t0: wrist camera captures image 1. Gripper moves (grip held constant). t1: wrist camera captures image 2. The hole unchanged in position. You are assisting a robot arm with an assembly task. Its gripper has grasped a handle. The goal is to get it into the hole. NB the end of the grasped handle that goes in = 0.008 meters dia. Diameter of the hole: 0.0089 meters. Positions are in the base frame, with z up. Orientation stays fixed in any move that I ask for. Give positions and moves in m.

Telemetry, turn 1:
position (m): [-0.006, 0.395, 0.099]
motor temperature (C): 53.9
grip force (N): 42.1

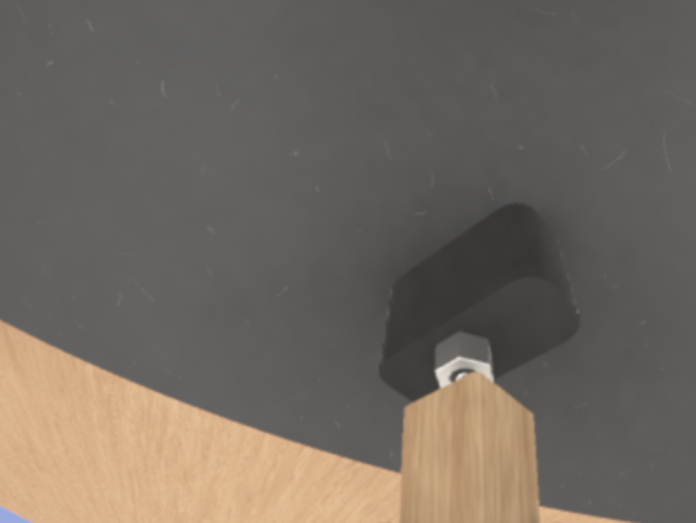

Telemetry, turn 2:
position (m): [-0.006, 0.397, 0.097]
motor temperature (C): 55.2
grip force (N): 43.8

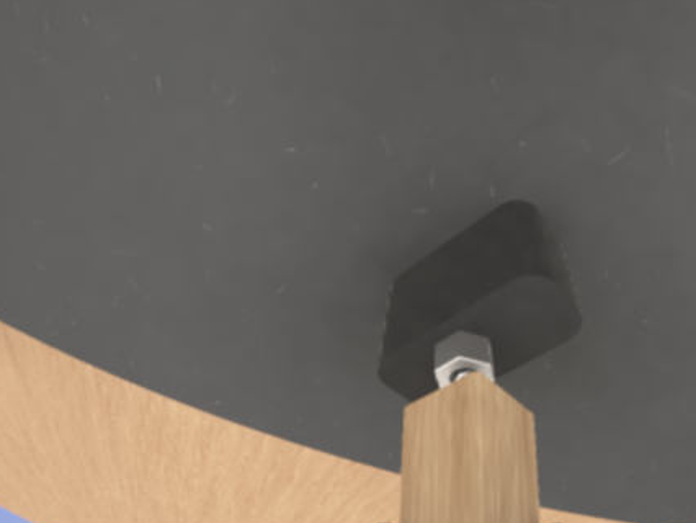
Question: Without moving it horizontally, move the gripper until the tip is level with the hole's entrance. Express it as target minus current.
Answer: [0.000, 0.000, -0.001]
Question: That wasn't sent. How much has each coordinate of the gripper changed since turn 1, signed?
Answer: [0.000, 0.002, -0.002]
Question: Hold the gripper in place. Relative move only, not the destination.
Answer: [0.000, 0.000, 0.000]
